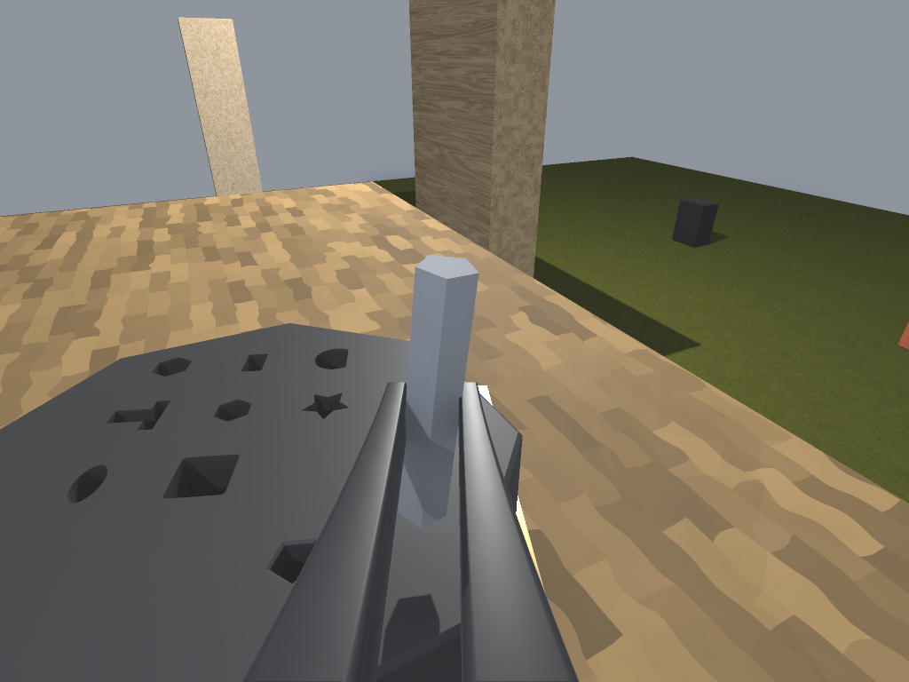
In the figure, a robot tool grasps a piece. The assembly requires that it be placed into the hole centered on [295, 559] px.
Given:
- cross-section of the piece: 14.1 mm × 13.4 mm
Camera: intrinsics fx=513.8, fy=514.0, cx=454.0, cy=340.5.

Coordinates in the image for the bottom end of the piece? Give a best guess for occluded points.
(422, 508)
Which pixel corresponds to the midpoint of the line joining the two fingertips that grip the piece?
(433, 402)
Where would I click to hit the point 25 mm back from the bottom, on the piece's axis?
(429, 443)
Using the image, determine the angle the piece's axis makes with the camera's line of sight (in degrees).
42
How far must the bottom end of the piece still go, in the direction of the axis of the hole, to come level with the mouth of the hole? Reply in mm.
15 mm
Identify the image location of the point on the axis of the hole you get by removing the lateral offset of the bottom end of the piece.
(288, 523)
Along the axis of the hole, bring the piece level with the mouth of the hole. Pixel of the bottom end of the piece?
(423, 542)
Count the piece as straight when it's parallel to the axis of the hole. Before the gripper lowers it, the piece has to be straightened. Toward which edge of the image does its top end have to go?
Left
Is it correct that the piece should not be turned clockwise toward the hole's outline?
Yes
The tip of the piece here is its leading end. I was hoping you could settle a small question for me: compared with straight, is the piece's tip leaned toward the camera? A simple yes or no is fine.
No
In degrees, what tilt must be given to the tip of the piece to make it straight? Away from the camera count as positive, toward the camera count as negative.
-2°
